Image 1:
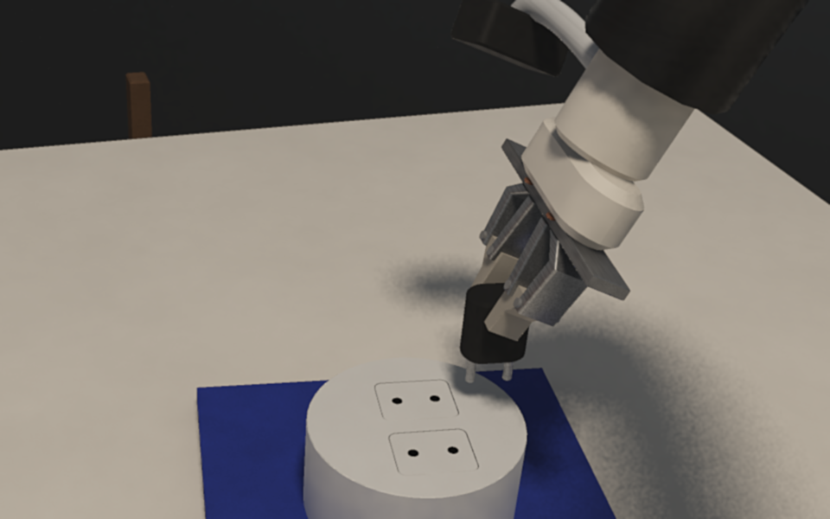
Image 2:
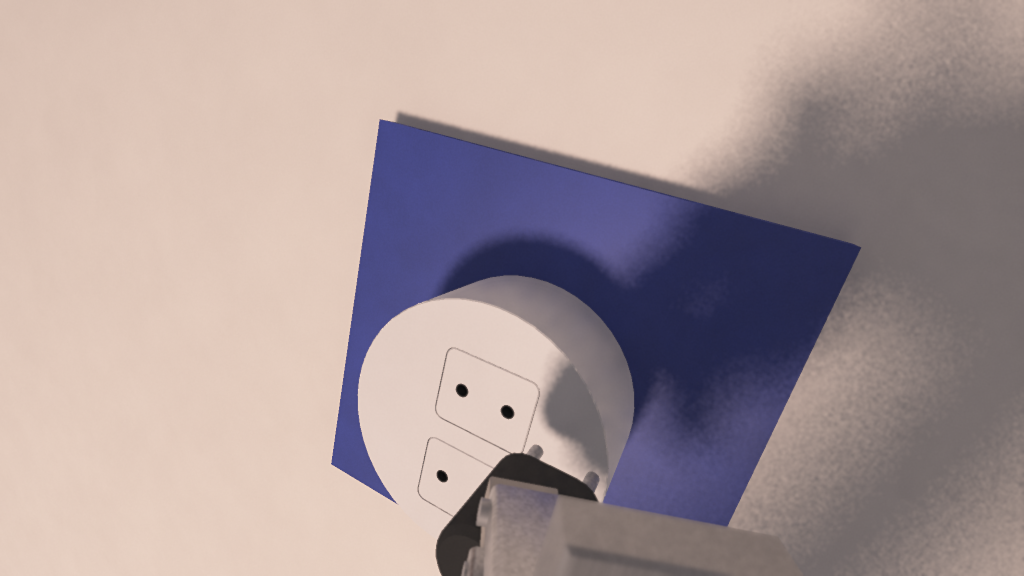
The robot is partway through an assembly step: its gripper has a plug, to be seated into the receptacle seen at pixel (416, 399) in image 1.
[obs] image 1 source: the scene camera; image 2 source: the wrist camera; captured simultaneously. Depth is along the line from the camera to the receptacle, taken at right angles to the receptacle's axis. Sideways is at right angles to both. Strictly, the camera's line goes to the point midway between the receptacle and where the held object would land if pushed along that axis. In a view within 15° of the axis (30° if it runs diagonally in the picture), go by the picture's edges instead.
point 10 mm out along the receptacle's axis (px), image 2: (470, 412)
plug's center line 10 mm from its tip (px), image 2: (554, 480)
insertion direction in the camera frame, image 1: [-0.08, 0.86, 0.51]
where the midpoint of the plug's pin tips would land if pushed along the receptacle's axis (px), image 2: (574, 446)
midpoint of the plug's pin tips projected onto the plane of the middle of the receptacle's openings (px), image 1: (485, 396)
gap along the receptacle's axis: 10.5 mm
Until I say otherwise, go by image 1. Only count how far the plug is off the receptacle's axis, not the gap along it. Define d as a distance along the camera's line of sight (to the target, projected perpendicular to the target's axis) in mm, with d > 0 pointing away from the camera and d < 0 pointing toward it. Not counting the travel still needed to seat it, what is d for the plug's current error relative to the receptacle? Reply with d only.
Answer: 9.6
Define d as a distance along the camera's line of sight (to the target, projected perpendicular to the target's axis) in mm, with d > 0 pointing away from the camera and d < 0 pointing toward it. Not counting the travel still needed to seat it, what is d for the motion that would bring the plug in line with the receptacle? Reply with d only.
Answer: -9.6
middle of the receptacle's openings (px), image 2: (484, 401)
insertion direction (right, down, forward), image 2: [0.41, -0.19, 0.89]
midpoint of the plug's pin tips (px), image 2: (564, 463)
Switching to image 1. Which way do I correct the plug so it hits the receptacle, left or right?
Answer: left
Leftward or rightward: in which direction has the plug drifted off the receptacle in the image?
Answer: Rightward
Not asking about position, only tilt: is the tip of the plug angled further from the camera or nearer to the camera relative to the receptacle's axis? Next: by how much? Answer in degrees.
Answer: 0°
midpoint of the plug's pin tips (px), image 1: (488, 379)
